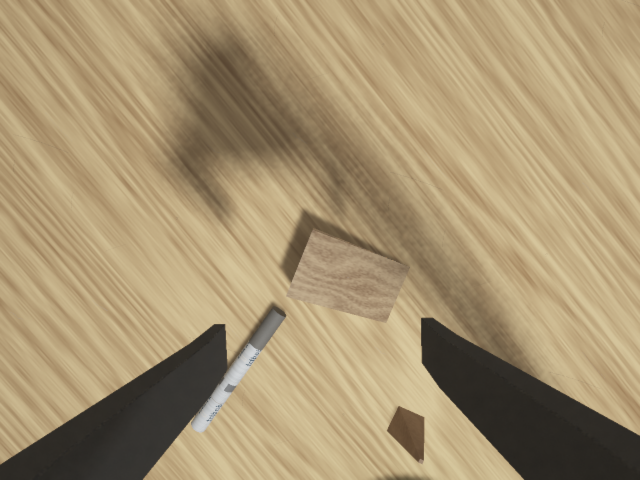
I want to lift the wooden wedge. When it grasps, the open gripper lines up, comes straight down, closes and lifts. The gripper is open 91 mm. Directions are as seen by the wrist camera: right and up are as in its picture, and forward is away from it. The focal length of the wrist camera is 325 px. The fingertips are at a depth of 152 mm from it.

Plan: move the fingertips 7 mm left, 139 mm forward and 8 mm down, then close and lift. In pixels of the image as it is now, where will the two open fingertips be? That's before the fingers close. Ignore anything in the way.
[262, 305] and [364, 301]

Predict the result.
It slips out of the fingers as they lift.
